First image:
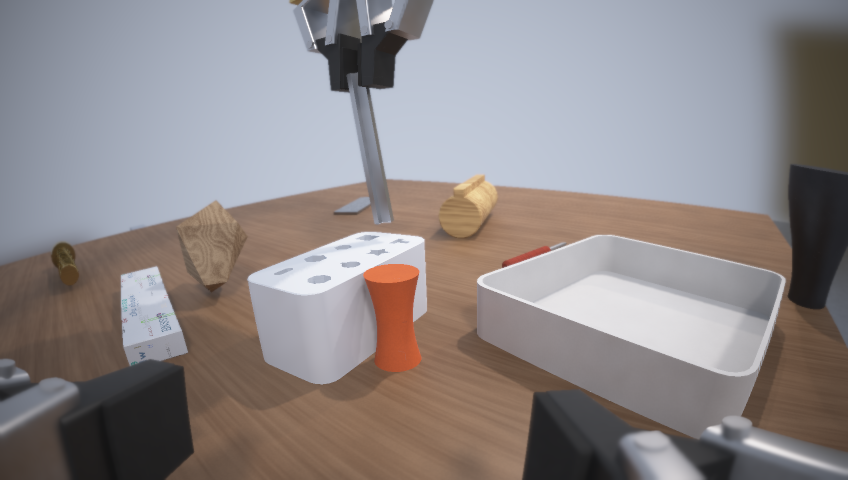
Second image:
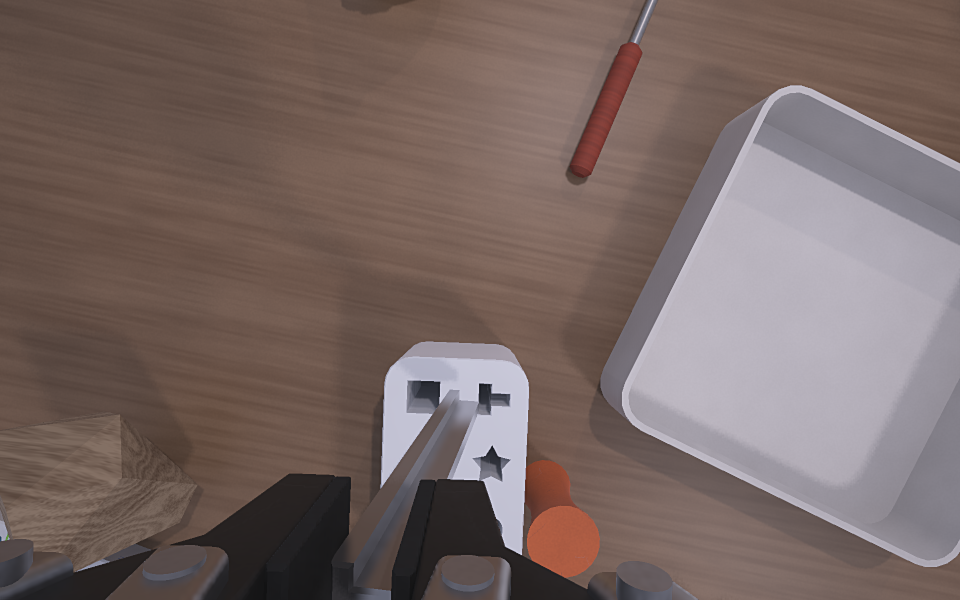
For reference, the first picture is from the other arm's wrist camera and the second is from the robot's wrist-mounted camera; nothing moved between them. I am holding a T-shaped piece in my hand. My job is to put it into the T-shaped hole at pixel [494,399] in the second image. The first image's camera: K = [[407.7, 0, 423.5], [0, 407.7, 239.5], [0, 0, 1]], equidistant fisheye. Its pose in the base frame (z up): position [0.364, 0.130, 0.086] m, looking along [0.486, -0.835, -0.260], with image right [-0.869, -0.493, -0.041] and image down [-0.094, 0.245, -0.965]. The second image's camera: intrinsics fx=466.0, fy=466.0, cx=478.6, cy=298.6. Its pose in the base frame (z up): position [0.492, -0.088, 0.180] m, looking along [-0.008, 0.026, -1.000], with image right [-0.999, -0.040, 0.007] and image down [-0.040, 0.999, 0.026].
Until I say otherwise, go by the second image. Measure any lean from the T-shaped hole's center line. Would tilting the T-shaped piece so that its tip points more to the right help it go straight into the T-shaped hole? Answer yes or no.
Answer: no
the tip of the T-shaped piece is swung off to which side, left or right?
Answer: right
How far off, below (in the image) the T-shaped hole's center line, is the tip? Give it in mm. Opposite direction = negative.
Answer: -1
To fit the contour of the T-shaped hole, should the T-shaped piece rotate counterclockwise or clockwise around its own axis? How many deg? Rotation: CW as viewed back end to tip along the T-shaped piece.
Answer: 0°
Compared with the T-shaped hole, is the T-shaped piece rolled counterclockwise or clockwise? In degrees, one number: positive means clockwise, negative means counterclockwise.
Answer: 0
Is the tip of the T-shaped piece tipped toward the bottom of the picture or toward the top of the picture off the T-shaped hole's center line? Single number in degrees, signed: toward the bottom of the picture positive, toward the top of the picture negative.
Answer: -2
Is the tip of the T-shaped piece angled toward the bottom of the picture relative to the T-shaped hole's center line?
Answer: No
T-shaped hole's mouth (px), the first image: [400, 241]
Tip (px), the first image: [386, 222]
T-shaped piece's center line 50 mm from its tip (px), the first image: [369, 133]
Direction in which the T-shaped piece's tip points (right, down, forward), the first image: [0.17, 0.96, 0.24]
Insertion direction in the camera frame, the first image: [0.04, 0.96, 0.26]
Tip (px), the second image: [464, 404]
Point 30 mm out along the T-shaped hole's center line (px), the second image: [498, 427]
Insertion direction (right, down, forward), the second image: [-0.01, -0.03, 1.00]
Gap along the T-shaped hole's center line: 10 mm
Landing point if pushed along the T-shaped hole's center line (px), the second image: [465, 397]
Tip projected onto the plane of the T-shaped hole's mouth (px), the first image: [387, 239]
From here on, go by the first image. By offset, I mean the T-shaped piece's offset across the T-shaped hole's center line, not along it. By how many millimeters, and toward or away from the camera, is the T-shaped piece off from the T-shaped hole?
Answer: 6 mm away from the camera.
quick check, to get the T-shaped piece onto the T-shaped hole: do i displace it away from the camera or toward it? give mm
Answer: toward the camera, 6 mm
